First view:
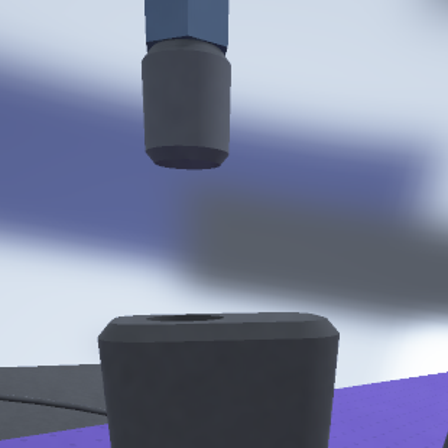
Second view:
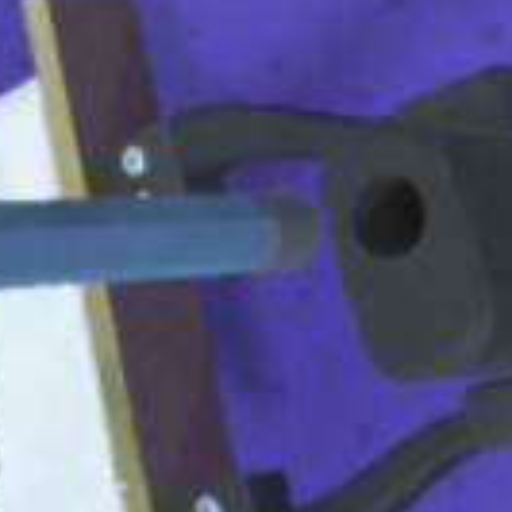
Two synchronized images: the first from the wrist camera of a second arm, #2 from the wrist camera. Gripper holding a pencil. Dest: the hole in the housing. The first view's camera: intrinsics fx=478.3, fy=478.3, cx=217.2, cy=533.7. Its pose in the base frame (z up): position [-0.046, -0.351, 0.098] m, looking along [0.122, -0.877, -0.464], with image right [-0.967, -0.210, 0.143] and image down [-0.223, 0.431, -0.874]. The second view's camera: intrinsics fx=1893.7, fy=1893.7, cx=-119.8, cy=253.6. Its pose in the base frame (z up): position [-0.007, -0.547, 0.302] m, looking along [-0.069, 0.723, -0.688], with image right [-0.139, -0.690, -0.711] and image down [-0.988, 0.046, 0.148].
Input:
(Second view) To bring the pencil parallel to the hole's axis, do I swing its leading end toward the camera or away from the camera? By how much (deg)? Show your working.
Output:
If it were straight, the pencil would be seen about 37° from end-on
It's seen about 38° from end-on
Its rear end leans 38 - 37 = 1° away from the camera, so its leading end points toward the camera
Final answer: Away, 1°
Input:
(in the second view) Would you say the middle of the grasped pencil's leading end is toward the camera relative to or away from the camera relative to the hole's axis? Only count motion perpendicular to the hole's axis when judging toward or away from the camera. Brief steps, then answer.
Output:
The second view: leading end at (293, 230), hole at (388, 216)
The first view: leading end at (187, 164), hole at (185, 318)
Let g be the gap along the axis, d the offset away from the second view's camera, and s the offset downward in the second view
s ≈ 1.9 mm
In the second view it looks 11.0 mm out along the axis: 0.56 g + 0.83 d - 0.01 s = 11.0
In the first view it looks 16.0 mm out along the axis: 1.0 g - 0.07 d - 0.03 s = 16.0
Solving: g = 16.2 mm, d = 2.3 mm
Final answer: Away
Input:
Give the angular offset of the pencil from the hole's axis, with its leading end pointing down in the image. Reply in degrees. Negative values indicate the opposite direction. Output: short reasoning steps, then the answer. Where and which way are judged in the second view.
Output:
Leading end at (293, 230)
30 mm back along its center line: (122, 239)
If it were straight, that would be at (126, 228)
The difference has a component of 11.2 px down in the image
At about 9.09 px/mm, that's 11.2 / 9.09 = 1.2 mm
Its rear end leans asin(1.2 / 30) = 2° that way, so its leading end points up in the image
Final answer: -2
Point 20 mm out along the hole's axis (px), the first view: (177, 129)
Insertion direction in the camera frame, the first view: [0.01, 0.88, 0.48]
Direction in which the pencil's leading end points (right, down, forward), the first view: [-0.02, 0.86, 0.51]
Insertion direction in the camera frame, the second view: [0.75, 0.00, 0.66]
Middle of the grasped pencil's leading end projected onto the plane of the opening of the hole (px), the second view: (372, 231)
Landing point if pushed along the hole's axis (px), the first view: (192, 319)
